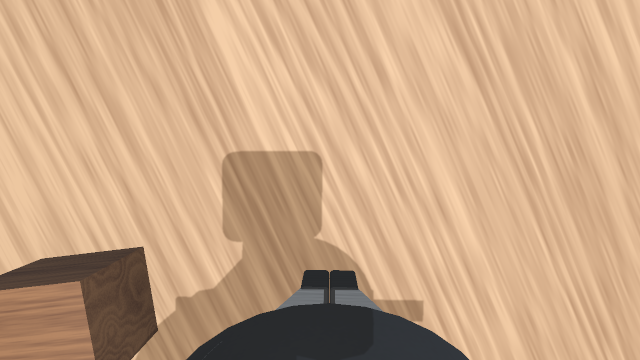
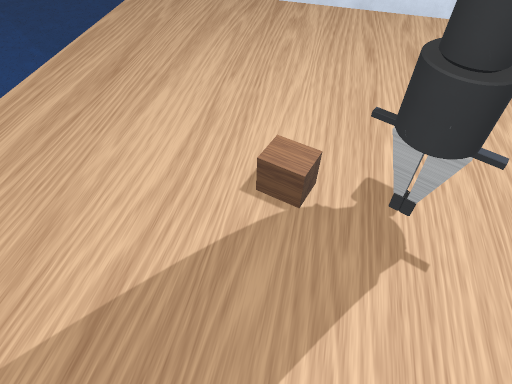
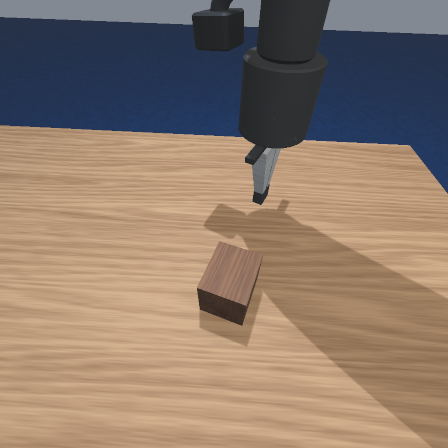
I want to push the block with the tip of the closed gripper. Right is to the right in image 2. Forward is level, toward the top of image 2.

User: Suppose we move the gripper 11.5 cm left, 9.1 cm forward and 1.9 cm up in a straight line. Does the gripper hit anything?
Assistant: Yes
